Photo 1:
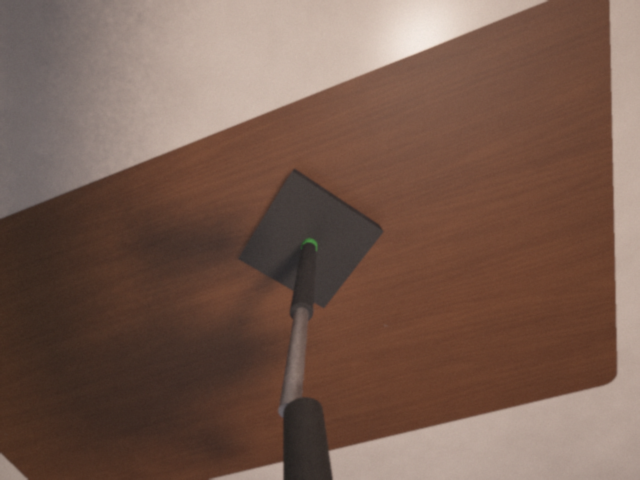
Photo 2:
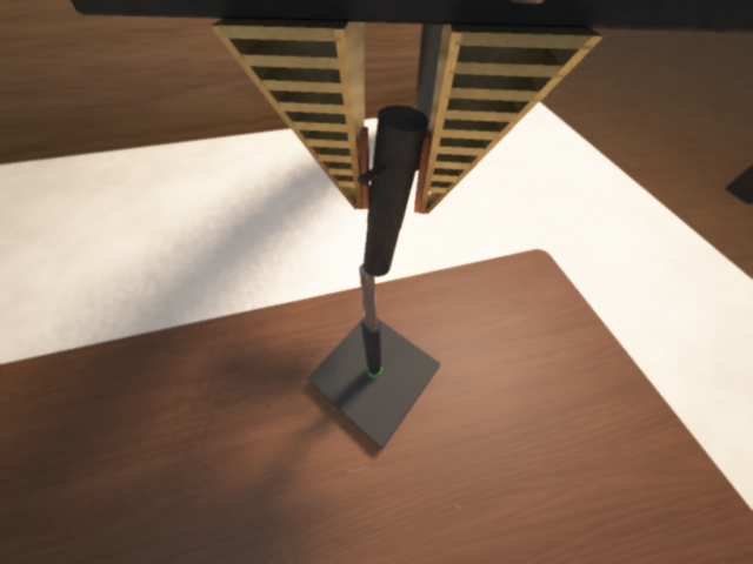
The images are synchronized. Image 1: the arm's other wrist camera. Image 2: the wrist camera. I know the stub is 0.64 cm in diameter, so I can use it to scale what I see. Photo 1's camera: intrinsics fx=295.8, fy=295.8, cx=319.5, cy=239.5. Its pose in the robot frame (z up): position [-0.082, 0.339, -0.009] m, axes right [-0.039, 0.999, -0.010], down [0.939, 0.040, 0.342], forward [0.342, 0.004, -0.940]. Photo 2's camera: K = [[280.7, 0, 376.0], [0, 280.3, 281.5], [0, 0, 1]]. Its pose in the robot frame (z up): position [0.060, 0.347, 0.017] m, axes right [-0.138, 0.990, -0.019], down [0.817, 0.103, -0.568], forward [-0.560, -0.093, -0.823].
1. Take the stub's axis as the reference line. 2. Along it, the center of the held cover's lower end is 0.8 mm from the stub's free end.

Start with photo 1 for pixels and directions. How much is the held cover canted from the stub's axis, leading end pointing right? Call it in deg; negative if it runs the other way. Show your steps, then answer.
Leading end at (303, 411)
10 mm back along its center line: (305, 446)
If it were straight, that would be at (300, 447)
The difference has a component of 5.0 px right
At about 4.0 px/mm, that's 5.0 / 4.0 = 1.2 mm
Its back end leans asin(1.2 / 10) = 7° that way, so its leading end points left
Final answer: -7

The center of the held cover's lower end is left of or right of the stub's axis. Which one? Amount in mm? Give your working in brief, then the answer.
Leading end at (303, 411), stub at (289, 411)
Gap along the axis ≈ 0.8 mm
Pushed straight on, it lands at (303, 408)
Its miss has a component of 13.5 px right
Scale that way ≈ 3.51 px/mm
Offset = 13.5 / 3.51 = 3.8 mm
Final answer: right, 3.8 mm

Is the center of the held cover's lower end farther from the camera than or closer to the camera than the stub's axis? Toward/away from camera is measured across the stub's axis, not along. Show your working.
Photo 1: leading end at (303, 411), stub at (289, 411)
Photo 2: leading end at (376, 265), stub at (366, 268)
Let g be the gap along the axis, d the offset away from photo 1's camera, and s the offset to the right in photo 1
s ≈ 3.8 mm
In photo 1 it looks -0.3 mm out along the axis: 0.77 g + 0.64 d - 0.02 s = -0.3
In photo 2 it looks 0.7 mm out along the axis: 0.61 g - 0.76 d - 0.22 s = 0.7
Solving: g = 0.8 mm, d = -1.4 mm
Final answer: closer
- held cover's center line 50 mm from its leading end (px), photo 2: (398, 143)
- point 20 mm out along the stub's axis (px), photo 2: (363, 232)
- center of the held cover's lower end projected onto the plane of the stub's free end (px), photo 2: (376, 267)
